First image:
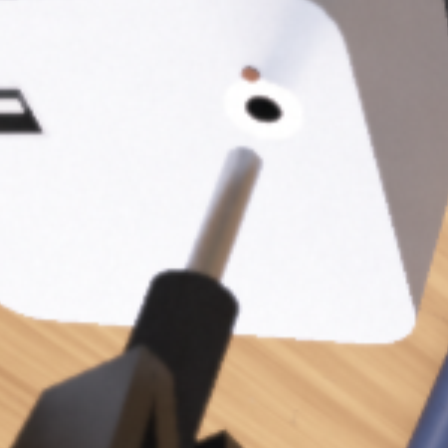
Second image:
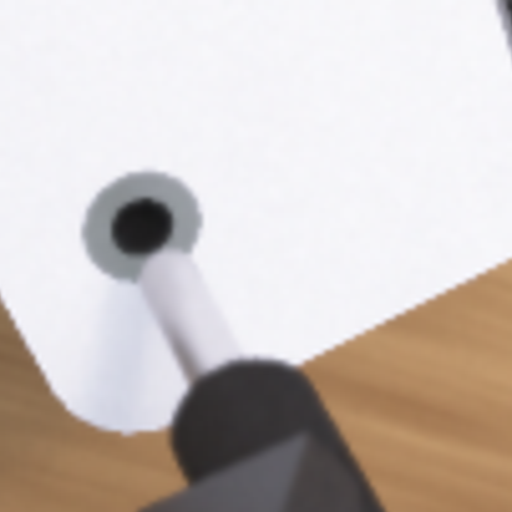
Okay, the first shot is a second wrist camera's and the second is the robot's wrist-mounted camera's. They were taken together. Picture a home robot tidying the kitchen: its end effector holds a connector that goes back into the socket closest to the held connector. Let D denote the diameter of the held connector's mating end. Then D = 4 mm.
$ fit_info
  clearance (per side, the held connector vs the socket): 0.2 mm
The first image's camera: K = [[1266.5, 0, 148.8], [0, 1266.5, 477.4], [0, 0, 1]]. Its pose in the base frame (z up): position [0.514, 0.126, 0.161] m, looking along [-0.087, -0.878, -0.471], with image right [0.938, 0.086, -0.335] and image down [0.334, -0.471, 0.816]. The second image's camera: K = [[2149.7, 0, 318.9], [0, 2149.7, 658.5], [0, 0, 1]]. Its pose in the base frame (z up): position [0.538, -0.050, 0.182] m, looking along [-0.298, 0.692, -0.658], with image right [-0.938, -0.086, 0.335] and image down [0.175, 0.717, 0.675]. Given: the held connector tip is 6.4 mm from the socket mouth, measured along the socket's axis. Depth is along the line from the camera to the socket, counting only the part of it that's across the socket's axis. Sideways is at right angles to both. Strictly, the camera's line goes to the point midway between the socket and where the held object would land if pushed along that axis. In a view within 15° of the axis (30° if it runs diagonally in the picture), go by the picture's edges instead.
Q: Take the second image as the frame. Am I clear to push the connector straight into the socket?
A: Yes. It's lined up and straight, so slide it straight in.
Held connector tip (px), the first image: [246, 155]
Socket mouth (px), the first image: [263, 109]
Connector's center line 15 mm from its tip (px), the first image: [203, 273]
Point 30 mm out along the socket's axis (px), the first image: [177, 346]
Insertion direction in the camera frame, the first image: [0.31, -0.86, 0.40]
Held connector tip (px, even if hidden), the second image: [166, 273]
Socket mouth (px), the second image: [142, 227]
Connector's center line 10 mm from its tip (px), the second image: [208, 353]
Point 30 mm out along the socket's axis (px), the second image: [272, 477]
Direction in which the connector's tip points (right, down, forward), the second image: [-0.31, -0.62, 0.72]
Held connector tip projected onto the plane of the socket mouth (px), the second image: [142, 227]
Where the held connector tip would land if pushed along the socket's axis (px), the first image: [263, 109]
